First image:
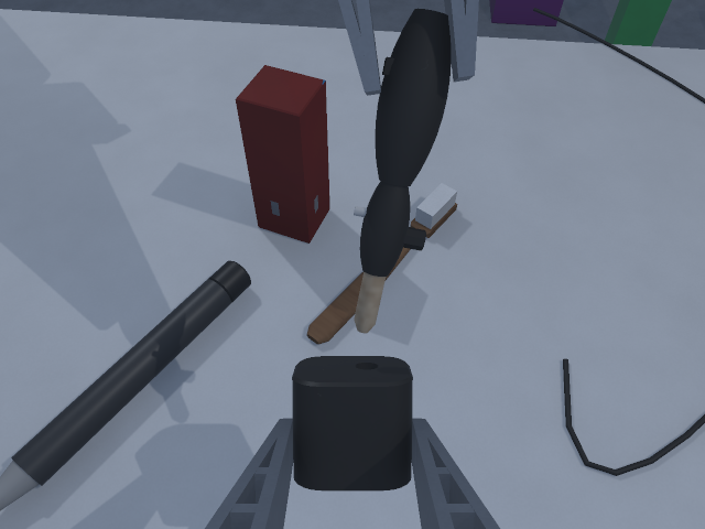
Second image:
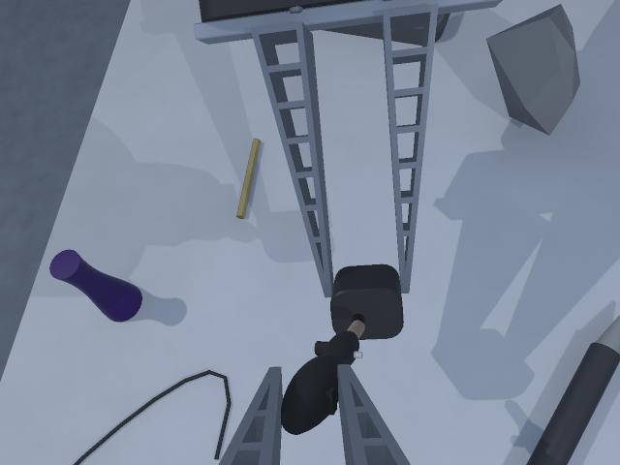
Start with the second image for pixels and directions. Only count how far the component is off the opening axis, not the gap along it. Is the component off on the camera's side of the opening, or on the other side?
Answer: the camera's side

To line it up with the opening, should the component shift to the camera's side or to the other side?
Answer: the other side

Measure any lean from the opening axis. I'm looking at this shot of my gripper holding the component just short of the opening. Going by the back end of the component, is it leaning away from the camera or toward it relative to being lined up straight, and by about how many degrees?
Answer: Toward the camera, 7.5°

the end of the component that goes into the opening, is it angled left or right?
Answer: right

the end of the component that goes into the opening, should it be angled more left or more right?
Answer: left

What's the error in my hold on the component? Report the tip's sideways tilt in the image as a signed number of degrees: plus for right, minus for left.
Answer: 12.2°

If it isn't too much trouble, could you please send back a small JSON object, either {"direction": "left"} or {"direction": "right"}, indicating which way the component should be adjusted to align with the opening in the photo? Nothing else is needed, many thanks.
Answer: {"direction": "left"}

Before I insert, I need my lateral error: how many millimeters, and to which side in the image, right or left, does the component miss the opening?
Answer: 1 mm, right
